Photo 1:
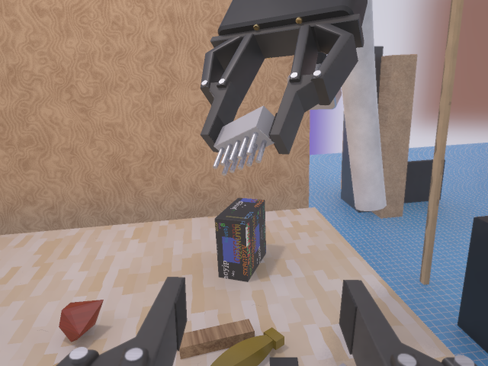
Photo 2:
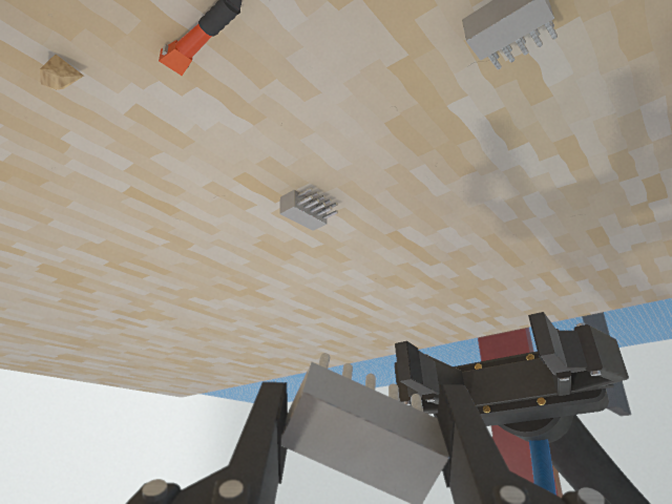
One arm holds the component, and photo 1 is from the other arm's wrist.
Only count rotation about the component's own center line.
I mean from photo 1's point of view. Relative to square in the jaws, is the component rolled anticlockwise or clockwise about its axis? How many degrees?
anticlockwise, 23.6°

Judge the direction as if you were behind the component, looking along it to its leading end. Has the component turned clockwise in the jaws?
yes

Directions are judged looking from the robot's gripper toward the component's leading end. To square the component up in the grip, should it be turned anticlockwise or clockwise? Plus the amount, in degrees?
anticlockwise, 23.6°
